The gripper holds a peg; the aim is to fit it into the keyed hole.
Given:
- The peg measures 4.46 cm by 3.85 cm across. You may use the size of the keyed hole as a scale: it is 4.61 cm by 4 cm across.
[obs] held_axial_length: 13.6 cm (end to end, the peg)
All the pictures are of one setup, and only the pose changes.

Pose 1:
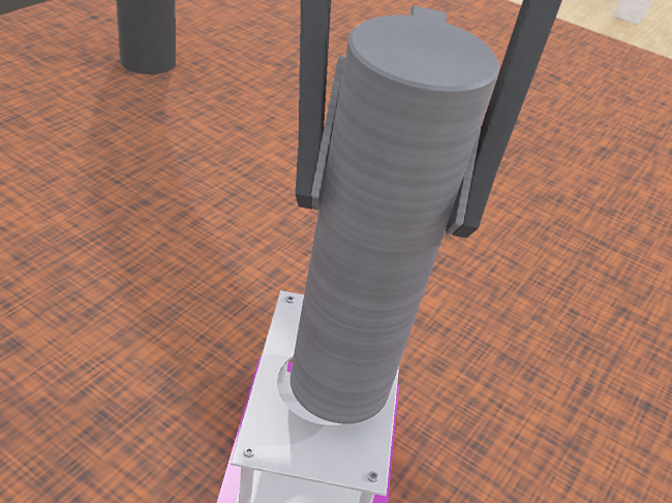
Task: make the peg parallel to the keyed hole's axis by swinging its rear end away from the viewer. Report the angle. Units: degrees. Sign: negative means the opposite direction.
+1
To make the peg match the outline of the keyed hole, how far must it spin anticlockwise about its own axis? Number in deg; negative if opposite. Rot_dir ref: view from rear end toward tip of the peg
0
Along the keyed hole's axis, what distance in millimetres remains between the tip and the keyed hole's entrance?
11.1 mm

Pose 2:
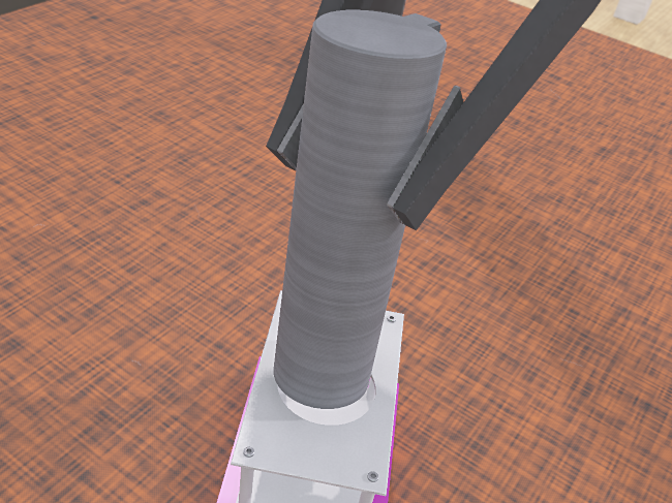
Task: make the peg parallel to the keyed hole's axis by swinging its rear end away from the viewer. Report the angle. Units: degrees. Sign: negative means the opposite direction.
-6
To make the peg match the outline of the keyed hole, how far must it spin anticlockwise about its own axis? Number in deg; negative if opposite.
+31
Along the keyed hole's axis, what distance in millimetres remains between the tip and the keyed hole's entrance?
3.7 mm
